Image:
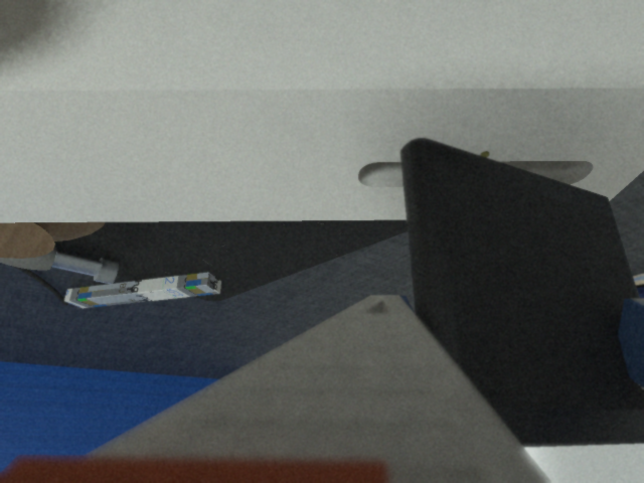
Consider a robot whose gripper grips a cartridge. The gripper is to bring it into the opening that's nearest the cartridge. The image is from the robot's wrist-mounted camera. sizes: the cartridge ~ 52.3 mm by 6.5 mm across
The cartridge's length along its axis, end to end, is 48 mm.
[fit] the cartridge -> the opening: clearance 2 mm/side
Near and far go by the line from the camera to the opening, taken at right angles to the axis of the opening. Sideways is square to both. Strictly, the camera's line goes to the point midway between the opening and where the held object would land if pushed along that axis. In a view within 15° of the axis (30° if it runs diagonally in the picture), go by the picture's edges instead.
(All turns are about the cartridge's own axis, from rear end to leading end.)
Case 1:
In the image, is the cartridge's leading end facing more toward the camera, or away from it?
Away
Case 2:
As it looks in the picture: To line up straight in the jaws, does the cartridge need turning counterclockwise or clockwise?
Counterclockwise
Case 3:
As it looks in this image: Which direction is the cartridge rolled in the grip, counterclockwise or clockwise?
Clockwise
